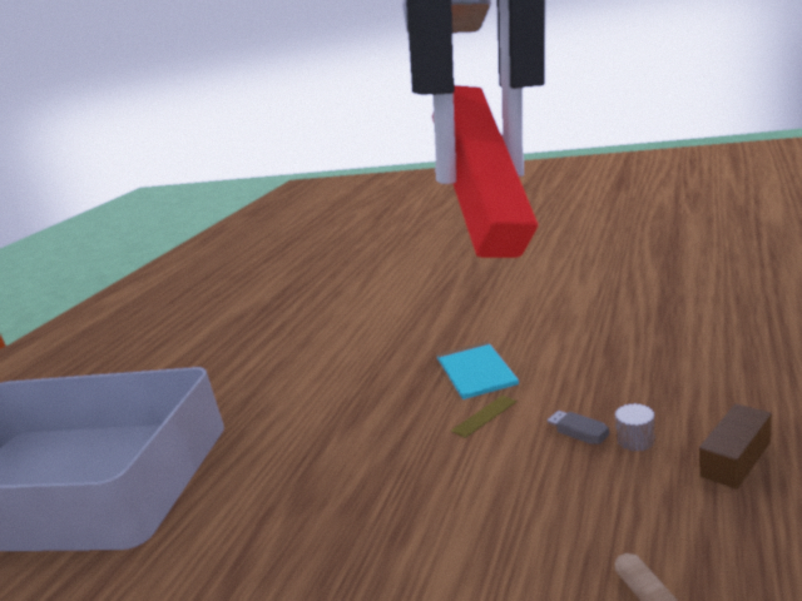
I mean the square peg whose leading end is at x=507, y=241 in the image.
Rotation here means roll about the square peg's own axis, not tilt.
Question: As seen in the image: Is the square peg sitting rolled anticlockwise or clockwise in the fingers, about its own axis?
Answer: Clockwise

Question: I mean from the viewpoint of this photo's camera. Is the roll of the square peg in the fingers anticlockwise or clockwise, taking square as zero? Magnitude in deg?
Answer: Clockwise, 9°

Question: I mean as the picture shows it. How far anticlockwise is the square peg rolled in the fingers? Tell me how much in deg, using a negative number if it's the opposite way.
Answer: -9

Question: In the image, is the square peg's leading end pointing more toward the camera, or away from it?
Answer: Toward

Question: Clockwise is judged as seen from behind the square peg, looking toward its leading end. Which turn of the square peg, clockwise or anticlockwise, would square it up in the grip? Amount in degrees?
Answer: Clockwise, 9°
